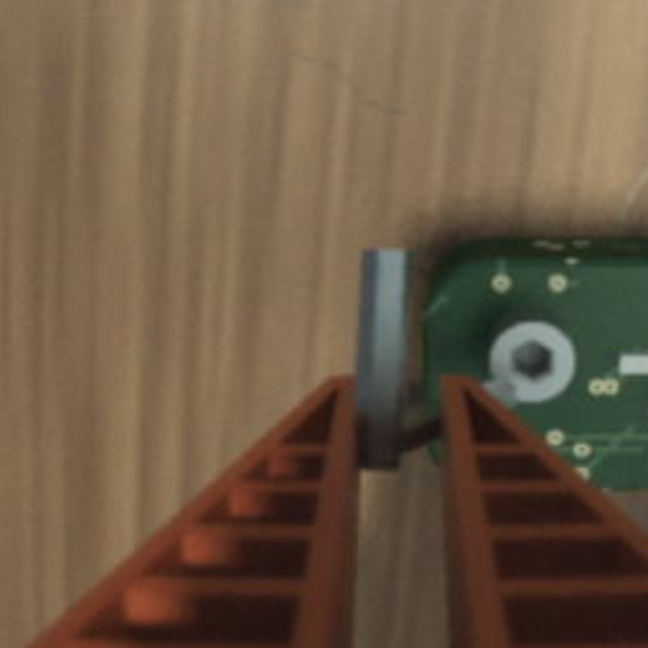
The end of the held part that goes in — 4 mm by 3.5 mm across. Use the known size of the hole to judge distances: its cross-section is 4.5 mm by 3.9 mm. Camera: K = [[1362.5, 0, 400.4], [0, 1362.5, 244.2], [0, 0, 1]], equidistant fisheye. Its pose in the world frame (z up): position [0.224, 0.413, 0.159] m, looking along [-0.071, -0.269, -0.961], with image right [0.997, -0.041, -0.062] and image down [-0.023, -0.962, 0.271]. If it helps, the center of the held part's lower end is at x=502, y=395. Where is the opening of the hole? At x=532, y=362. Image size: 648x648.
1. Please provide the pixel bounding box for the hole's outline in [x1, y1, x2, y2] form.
[514, 344, 549, 380]

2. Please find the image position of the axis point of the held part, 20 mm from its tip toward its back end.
x=455, y=413

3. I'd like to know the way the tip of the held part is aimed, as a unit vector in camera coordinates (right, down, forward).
[0.30, 0.02, 0.95]

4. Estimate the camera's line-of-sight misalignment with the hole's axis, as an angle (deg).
20.7

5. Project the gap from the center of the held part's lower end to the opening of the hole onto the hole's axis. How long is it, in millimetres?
2.5 mm

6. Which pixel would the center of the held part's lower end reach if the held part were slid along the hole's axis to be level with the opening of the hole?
x=501, y=387

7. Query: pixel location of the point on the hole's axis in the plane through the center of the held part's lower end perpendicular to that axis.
x=533, y=370

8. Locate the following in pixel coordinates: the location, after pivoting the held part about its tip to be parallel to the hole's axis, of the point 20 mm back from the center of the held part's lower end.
x=503, y=472

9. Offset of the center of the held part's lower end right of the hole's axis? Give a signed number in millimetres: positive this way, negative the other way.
-3.5

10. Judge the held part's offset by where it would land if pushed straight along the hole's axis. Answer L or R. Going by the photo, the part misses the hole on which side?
L

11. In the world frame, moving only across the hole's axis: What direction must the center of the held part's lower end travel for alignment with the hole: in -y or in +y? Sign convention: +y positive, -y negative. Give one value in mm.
2.9

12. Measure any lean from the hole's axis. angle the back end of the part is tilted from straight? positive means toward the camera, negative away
+17.6°

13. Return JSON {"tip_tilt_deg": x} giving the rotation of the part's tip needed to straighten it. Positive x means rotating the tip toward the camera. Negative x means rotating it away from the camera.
{"tip_tilt_deg": 17.6}

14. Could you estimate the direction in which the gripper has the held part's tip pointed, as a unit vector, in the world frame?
[0.23, -0.29, -0.93]

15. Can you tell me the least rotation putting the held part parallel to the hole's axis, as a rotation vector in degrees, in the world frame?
[17, 13, 0]

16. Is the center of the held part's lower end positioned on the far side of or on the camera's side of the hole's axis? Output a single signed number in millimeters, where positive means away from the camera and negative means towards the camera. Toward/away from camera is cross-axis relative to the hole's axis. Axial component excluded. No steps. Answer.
2.8

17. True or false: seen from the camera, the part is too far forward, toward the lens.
False
